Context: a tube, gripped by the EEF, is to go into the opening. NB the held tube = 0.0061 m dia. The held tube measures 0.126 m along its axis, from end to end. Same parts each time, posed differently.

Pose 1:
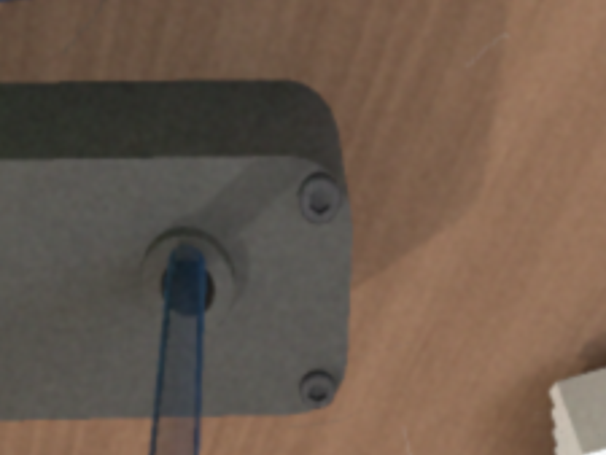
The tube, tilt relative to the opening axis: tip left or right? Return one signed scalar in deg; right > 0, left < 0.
0
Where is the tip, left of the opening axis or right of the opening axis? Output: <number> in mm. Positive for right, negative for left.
0
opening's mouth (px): (187, 288)

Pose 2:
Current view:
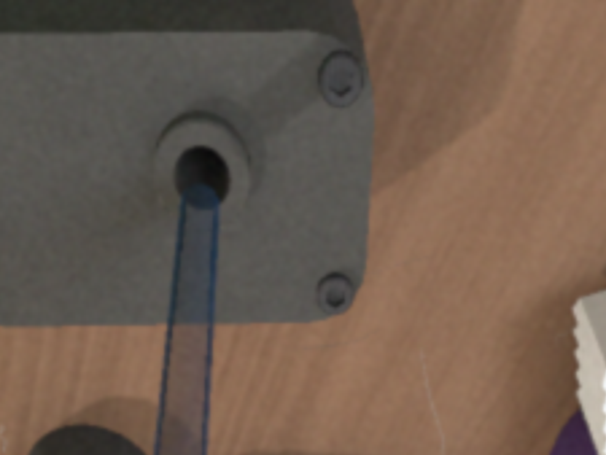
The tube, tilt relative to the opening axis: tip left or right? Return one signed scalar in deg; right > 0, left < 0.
0
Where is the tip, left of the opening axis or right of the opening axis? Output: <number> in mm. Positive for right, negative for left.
0
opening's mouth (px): (202, 178)

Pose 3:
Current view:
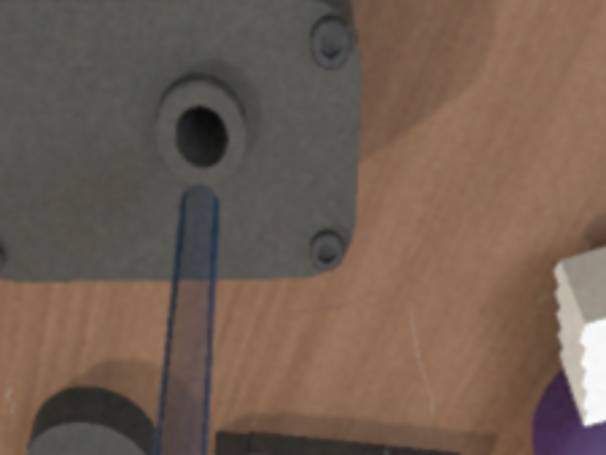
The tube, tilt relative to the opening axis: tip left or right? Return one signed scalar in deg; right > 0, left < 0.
0
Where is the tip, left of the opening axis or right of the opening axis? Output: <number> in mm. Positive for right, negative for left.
1
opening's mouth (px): (201, 137)

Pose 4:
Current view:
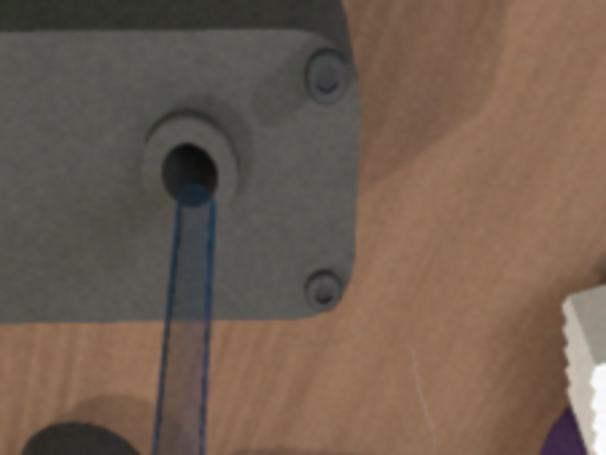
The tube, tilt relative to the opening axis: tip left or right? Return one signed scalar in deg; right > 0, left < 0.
0
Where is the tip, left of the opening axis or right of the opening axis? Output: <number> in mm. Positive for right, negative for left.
1
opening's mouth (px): (190, 176)
